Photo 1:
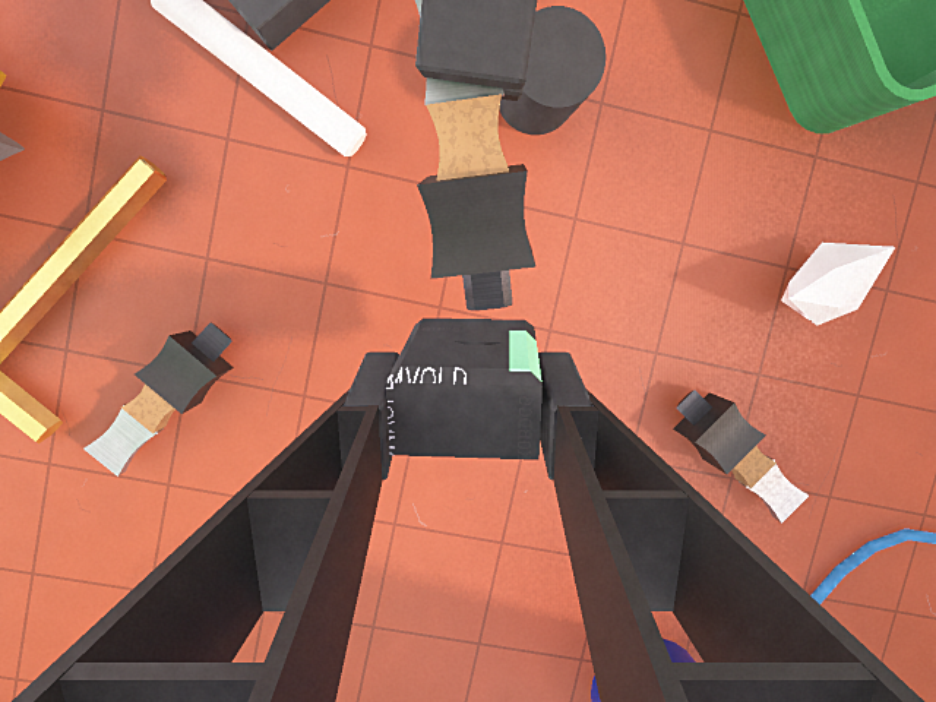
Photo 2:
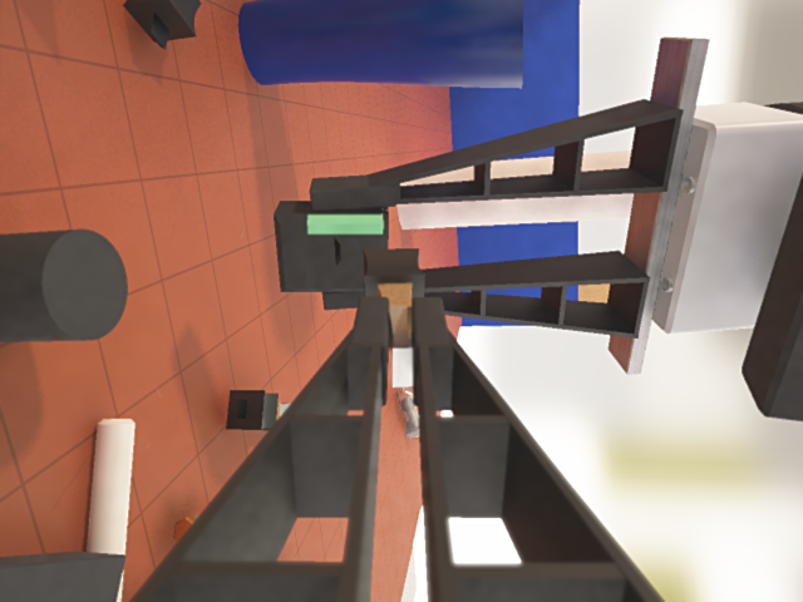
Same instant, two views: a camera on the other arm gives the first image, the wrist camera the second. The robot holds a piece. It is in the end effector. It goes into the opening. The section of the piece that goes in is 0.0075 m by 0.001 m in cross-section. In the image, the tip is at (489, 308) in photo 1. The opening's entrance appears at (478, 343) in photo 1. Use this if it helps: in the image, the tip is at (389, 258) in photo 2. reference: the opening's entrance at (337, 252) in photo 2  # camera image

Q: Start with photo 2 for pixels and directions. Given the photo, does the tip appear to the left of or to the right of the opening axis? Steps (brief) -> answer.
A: Tip at (389, 258), opening at (337, 252)
Gap along the axis ≈ 11.0 mm
Pushed straight in, it lands at (388, 244)
Its miss has a component of 50.4 px to the right
Scale that way ≈ 3.22 px/mm
Offset = 50.4 / 3.22 = 15.7 mm
Final answer: Right
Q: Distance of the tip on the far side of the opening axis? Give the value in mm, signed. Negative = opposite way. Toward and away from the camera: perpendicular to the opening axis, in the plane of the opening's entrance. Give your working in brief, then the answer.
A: Photo 2: tip at (389, 258), opening at (337, 252)
Photo 1: tip at (489, 308), opening at (478, 343)
Let g be the gap along the axis, d the offset away from photo 2's camera, and s the offset to the right in photo 2
s ≈ 15.7 mm
In photo 2 it looks -0.2 mm out along the axis: 0.39 g + 0.91 d - 0.11 s = -0.2
In photo 1 it looks 5.6 mm out along the axis: 0.95 g + 0.02 d - 0.31 s = 5.6
Solving: g = 11.1 mm, d = -3.1 mm
Final answer: -3.1
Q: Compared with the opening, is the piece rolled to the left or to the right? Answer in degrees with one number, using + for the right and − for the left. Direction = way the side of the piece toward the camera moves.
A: -1
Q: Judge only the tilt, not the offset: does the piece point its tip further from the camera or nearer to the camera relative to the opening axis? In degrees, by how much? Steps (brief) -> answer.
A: If it were straight, the piece would be seen about 24° from end-on
It's seen about 31° from end-on
Its back end leans 31 - 24 = 7° further from the camera, so its tip points nearer to the camera
Final answer: Nearer, 7°
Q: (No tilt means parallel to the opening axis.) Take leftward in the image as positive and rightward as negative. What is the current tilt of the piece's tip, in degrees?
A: 2°
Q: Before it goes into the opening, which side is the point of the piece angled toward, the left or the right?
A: It's angled toward the left.
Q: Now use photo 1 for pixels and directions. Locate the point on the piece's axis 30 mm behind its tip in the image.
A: (466, 110)
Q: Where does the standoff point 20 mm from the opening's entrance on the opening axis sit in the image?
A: (479, 237)
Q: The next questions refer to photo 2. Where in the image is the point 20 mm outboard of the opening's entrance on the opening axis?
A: (334, 280)
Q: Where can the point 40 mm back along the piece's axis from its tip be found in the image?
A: (400, 346)
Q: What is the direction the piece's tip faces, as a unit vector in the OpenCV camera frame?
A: [-0.08, -0.58, 0.81]
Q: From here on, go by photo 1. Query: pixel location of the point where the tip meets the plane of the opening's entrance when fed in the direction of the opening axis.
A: (489, 372)
